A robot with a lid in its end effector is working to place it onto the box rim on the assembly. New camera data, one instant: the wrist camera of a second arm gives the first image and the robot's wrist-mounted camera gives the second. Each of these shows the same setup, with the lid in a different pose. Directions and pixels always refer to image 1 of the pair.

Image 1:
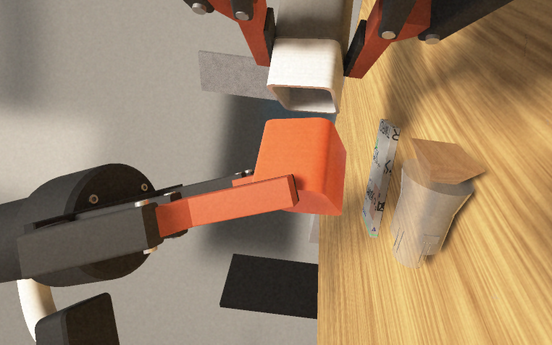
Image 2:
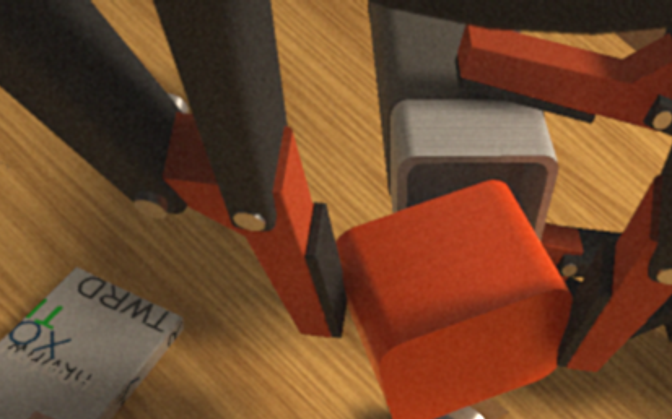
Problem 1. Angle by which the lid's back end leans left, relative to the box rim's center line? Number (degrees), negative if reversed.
1

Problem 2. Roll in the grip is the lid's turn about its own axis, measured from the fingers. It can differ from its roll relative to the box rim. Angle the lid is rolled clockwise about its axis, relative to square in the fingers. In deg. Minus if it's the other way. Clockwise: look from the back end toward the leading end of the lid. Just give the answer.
-8

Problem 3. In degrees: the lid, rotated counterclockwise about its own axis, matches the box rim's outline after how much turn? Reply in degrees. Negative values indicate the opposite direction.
-9

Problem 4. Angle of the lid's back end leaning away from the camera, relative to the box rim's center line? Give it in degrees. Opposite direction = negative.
-15

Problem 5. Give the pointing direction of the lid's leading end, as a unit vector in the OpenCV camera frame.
[0.15, -0.88, 0.45]

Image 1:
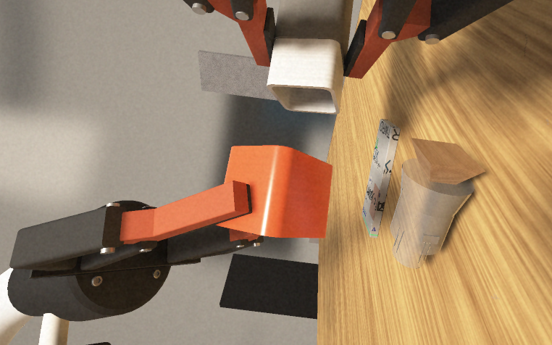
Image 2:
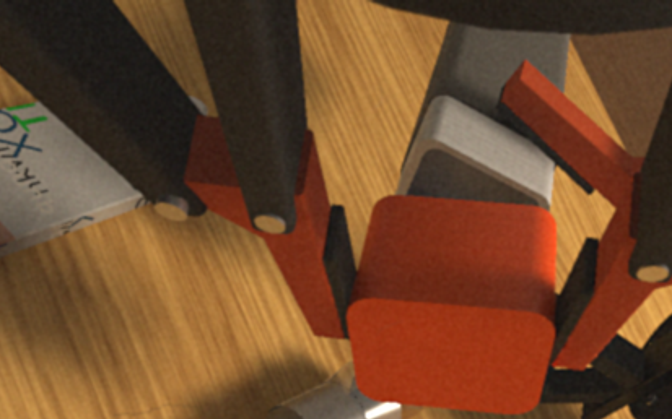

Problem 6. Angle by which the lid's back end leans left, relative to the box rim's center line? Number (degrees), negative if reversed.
0

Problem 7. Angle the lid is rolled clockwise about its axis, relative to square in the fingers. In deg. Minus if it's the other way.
-3

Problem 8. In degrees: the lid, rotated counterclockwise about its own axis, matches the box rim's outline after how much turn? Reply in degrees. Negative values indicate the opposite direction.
-22

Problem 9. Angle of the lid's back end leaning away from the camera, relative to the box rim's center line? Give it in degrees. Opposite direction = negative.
-4

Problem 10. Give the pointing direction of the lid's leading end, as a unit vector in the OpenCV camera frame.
[0.13, -0.95, 0.28]
